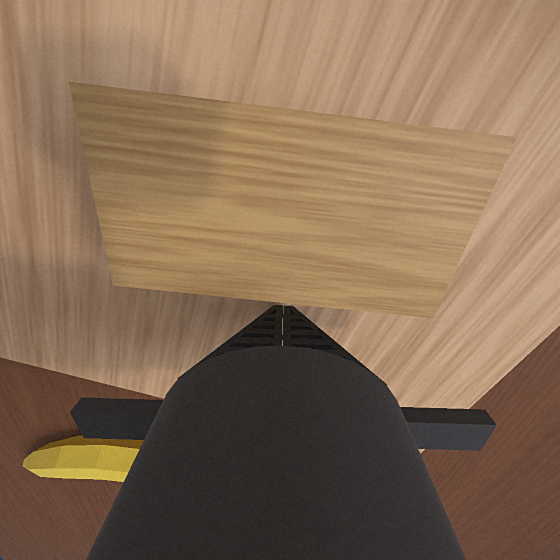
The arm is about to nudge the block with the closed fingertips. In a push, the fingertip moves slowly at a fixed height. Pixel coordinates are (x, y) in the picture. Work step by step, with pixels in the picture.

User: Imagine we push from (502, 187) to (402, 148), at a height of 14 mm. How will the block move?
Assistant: Center of mass: (285, 203)
Looking along the push, its line passes 29 mm right of the center of mass.
Pushing on the right turns it counterclockwise.
Answer: It slides, and turns counterclockwise by about 15° (seen from above).
